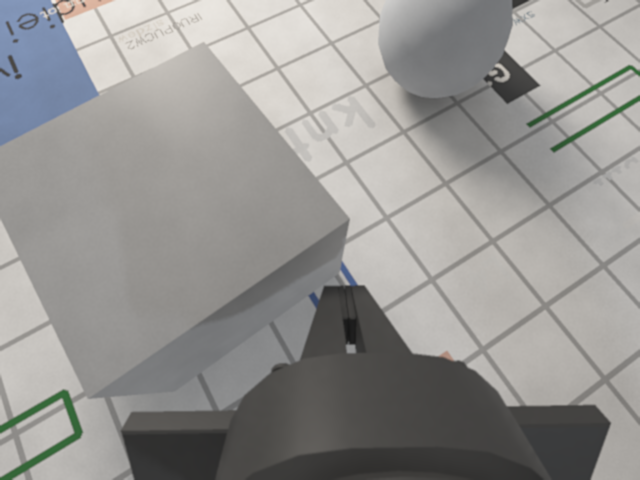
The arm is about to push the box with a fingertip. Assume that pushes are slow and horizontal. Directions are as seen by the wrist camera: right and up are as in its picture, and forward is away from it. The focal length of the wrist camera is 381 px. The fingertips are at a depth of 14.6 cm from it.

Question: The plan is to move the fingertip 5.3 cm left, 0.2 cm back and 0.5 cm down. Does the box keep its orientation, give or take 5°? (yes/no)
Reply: no

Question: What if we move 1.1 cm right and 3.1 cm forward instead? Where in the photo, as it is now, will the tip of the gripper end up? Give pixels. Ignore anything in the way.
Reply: (362, 286)
